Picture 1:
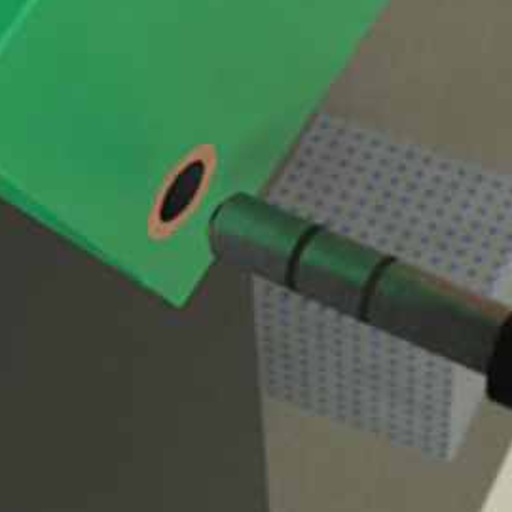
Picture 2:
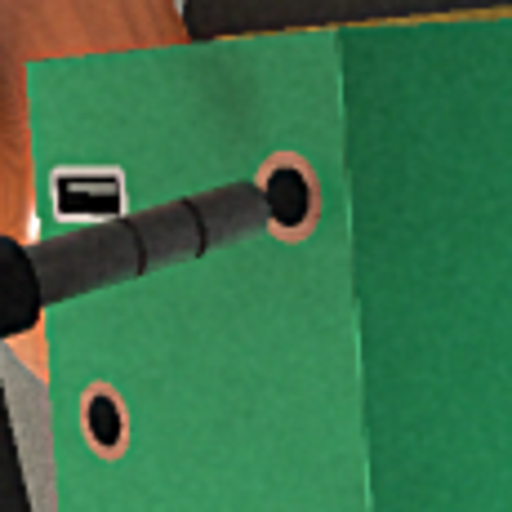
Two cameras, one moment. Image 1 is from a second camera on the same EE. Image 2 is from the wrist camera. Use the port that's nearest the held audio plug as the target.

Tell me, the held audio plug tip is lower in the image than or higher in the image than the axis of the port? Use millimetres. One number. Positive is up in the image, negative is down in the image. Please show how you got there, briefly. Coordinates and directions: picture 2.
Tip at (257,206), port at (287,196)
Gap along the axis ≈ 4.9 mm
Pushed straight in, it lands at (291,202)
Its miss has a component of 5.8 px down in the image
Scale that way ≈ 9.42 px/mm
Offset = 5.8 / 9.42 = 0.6 mm
So: -0.6
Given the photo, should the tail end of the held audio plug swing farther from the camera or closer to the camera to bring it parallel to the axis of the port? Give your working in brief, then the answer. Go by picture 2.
If it were straight, the held audio plug would be seen about 46° from end-on
It's seen about 54° from end-on
Its tail end leans 54 - 46 = 8° farther from the camera, so its tip points closer to the camera
So: Closer
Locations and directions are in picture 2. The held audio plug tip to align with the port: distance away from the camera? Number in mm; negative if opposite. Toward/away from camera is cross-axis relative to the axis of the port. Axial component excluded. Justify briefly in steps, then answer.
Picture 2: tip at (257,206), port at (287,196)
Picture 1: tip at (221,221), port at (181,191)
Let g be the gap along the axis, d the offset away from picture 2's camera, and s the offset downward in picture 2
s ≈ 0.6 mm
In picture 2 it looks 3.2 mm out along the axis: 0.71 g + 0.7 d = 3.2
In picture 1 it looks 0.4 mm across the axis (down is positive): -1.0 d + 0.02 s = 0.4
Solving: g = 4.9 mm, d = -0.4 mm
So: 0.4
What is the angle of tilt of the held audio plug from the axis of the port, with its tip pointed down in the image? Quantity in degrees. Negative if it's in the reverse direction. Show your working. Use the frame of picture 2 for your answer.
Tip at (257,206)
30 mm back along its center line: (14,282)
If it were straight, that would be at (26,236)
The difference has a component of 44.8 px down in the image
At about 10.42 px/mm, that's 44.8 / 10.42 = 4.3 mm
Its tail end leans asin(4.3 / 30) = 8° that way, so its tip points up in the image
So: -8
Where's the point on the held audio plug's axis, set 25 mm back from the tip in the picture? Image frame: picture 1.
(463,326)
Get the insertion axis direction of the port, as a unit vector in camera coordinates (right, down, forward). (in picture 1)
[-0.85, -0.49, 0.20]
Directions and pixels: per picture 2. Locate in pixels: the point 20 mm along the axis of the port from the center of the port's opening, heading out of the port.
(143,215)
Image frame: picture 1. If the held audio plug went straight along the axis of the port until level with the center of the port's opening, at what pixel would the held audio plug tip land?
(177,193)
